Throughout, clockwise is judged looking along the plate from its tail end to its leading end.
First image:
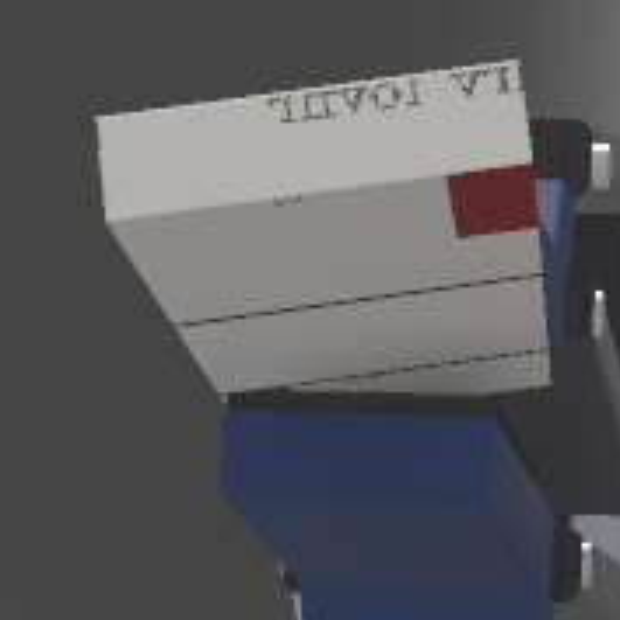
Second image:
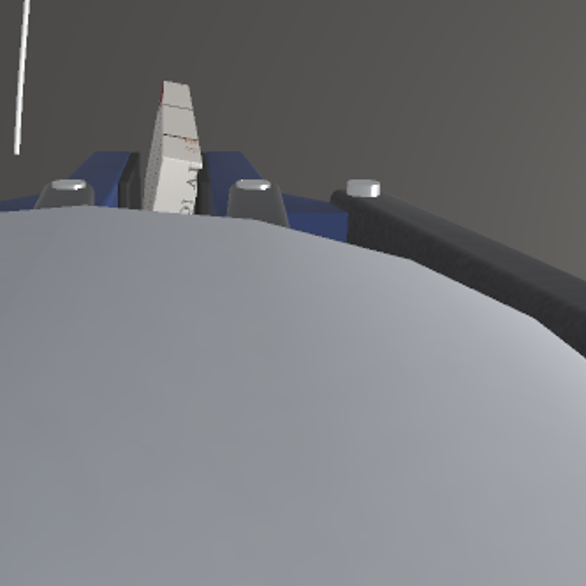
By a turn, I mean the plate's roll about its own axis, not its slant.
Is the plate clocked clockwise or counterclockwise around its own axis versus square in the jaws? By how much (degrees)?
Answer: Clockwise, 11°
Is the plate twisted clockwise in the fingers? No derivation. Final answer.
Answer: Yes
